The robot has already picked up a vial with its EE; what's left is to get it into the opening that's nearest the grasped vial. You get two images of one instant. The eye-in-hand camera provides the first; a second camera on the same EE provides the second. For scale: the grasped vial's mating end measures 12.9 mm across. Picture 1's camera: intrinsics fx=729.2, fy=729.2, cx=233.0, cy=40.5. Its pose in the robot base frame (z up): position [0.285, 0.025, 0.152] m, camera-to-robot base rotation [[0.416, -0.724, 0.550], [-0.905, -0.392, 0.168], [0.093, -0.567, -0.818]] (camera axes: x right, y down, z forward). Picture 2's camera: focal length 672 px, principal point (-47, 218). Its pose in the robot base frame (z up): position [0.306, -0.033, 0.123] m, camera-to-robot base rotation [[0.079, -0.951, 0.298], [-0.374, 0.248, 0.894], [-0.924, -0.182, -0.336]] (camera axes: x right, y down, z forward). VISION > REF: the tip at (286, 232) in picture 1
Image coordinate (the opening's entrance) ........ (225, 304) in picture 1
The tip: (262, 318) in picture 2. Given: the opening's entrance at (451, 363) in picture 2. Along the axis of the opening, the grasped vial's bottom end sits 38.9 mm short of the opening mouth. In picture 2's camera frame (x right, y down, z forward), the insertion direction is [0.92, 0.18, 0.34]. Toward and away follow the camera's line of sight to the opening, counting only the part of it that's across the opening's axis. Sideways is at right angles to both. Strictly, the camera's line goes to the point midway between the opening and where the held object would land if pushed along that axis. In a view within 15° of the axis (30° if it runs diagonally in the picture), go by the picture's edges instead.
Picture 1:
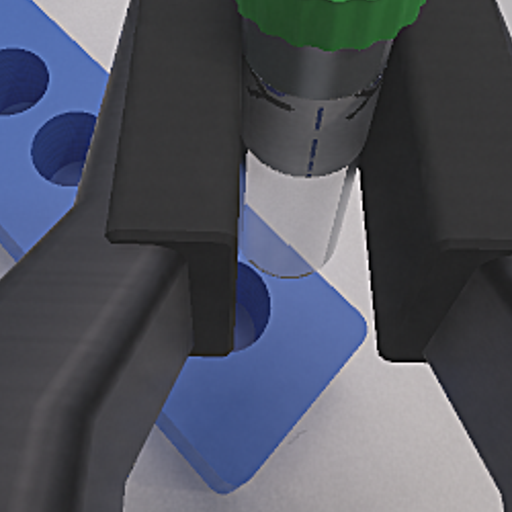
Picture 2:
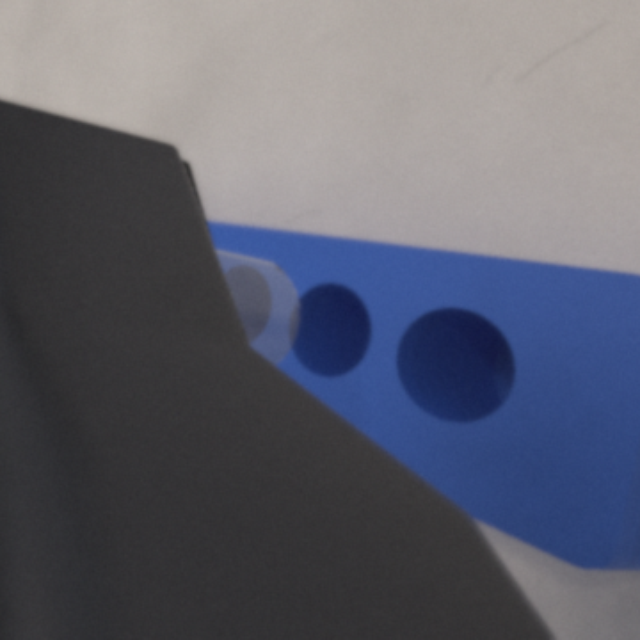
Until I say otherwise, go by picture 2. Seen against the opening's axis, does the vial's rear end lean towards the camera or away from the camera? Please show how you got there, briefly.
Tip at (262, 318)
10 mm back along its center line: (184, 302)
If it were straight, that would be at (191, 306)
The difference has a component of 7.8 px away from the camera
At about 6.19 px/mm, that's 7.8 / 6.19 = 1.3 mm
Its rear end leans asin(1.3 / 10) = 7° that way, so its tip points towards the camera
Final answer: away

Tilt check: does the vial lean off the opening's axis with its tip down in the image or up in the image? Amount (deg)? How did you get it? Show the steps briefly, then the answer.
Tip at (262, 318)
10 mm back along its center line: (184, 302)
If it were straight, that would be at (191, 306)
The difference has a component of 3.0 px up in the image
At about 9.14 px/mm, that's 3.0 / 9.14 = 0.3 mm
Its rear end leans asin(0.3 / 10) = 2° that way, so its tip points down in the image
Final answer: 2° down

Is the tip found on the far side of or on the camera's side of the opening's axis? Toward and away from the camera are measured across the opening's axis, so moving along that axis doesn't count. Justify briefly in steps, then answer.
Picture 2: tip at (262, 318), opening at (451, 363)
Picture 1: tip at (286, 232), opening at (225, 304)
Let g be the gap along the axis, d the offset away from picture 2's camera, and s the offset downward in picture 2
s ≈ -1.7 mm
In picture 2 it looks 17.5 mm out along the axis: 0.54 g + 0.84 d + 0.01 s = 17.5
In picture 1 it looks 4.7 mm across the axis (right is positive): -0.93 d - 0.36 s = 4.7
Solving: g = 39.3 mm, d = -4.4 mm
Final answer: camera's side
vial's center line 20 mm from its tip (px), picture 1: (299, 147)
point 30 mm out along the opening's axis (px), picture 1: (243, 244)
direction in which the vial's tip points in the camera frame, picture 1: [-0.01, 0.65, 0.76]
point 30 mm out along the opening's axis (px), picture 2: (288, 337)
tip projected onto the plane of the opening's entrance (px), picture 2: (486, 357)
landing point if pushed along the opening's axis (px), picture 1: (251, 312)

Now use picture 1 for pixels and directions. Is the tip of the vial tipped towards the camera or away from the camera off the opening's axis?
towards

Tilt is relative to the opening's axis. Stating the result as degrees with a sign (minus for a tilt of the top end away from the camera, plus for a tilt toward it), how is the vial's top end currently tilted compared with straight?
-4°
